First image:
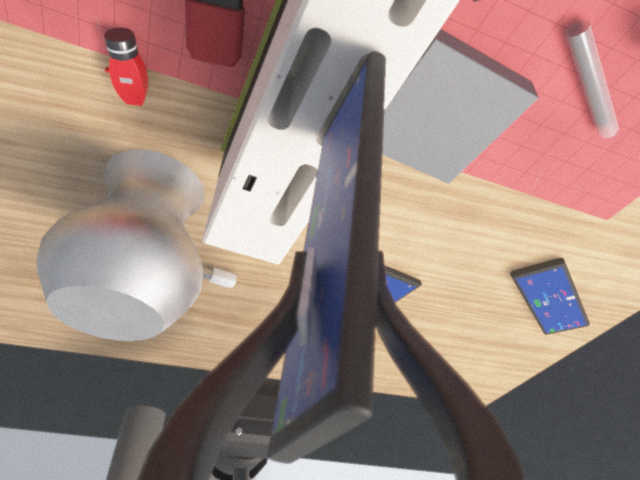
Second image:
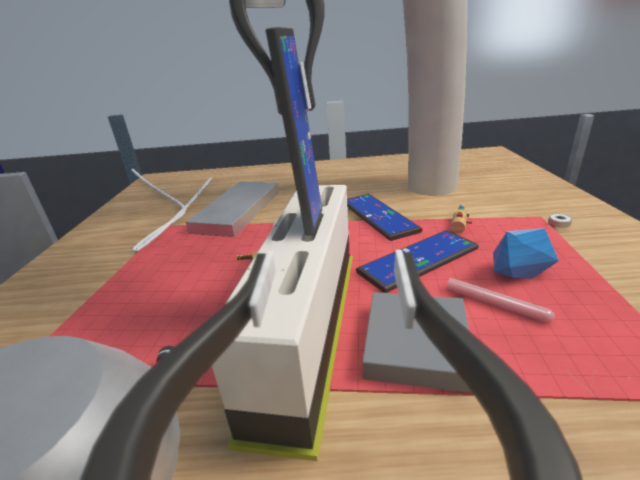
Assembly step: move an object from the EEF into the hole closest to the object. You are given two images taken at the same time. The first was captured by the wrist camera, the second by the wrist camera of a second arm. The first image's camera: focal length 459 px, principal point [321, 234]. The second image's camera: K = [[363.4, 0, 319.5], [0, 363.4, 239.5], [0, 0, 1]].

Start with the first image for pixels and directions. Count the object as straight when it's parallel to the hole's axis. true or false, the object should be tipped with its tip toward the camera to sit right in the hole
true

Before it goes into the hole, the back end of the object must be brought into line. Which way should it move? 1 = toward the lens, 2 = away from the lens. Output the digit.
2

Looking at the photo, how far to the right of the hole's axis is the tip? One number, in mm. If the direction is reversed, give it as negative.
2.1

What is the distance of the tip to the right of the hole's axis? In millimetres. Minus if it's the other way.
2.1

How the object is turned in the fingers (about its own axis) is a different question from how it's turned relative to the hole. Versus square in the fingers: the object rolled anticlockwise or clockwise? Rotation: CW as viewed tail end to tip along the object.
clockwise

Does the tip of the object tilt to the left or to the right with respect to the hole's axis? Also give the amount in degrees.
4 deg right

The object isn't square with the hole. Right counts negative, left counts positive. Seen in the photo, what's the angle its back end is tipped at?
4°

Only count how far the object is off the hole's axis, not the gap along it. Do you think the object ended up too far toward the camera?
Yes

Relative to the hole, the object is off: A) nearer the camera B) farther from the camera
A
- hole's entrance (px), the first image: [347, 105]
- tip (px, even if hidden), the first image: [352, 101]
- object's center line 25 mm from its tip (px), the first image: [348, 137]
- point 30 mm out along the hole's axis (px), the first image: [347, 150]
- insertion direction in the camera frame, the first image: [0.04, -0.78, 0.63]
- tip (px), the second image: [314, 221]
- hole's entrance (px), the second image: [313, 226]
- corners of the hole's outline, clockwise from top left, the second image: [312, 212], [324, 213], [313, 241], [300, 241]
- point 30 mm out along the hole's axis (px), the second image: [310, 191]
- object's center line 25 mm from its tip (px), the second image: [309, 193]
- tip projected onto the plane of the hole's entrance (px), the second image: [314, 224]
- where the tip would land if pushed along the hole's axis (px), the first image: [352, 98]
